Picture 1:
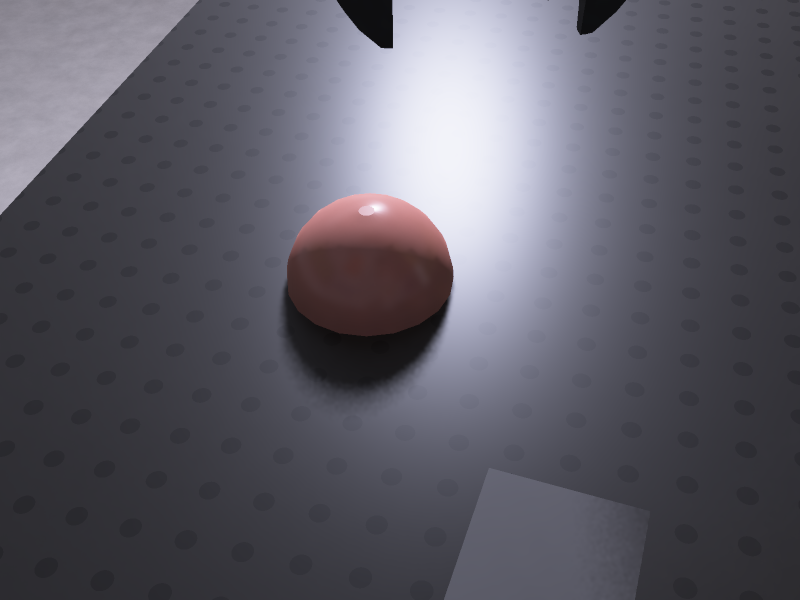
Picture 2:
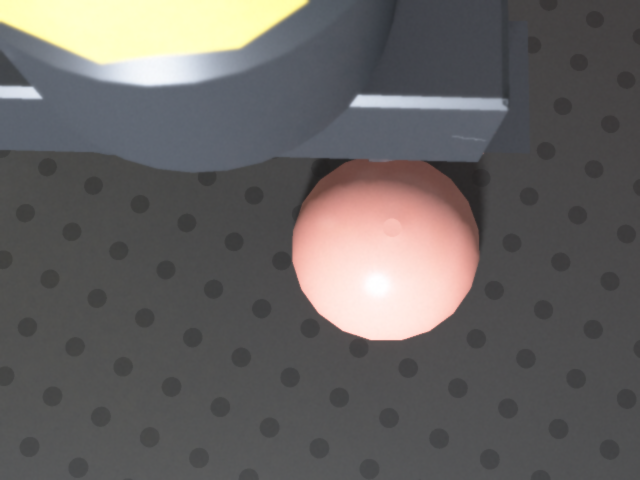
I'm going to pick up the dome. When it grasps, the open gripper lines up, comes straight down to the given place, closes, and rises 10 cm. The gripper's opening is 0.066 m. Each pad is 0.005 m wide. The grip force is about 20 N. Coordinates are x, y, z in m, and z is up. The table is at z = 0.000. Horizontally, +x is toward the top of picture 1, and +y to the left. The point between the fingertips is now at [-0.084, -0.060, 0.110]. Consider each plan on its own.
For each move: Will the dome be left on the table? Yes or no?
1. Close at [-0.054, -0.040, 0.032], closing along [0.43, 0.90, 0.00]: Yes
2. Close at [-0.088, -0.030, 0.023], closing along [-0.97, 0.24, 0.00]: Yes
